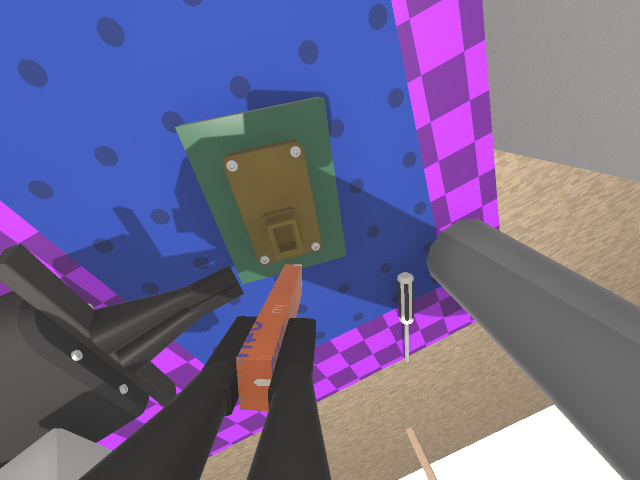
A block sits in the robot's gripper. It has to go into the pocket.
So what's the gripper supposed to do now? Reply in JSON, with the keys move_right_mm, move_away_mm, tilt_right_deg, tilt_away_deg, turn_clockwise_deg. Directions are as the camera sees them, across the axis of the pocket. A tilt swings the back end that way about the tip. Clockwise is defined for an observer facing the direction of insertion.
{"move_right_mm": 0.0, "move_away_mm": -1.5, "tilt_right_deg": 12, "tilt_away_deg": 18, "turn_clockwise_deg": -12}
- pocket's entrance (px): [285, 240]
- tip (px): [293, 278]
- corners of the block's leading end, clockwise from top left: [285, 264], [302, 264], [302, 292], [285, 291]
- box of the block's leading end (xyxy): [285, 264, 302, 292]
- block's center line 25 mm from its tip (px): [285, 300]
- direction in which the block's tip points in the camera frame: [0.04, -0.23, 0.97]
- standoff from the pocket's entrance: 39 mm
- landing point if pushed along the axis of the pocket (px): [286, 242]
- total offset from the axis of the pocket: 1 mm
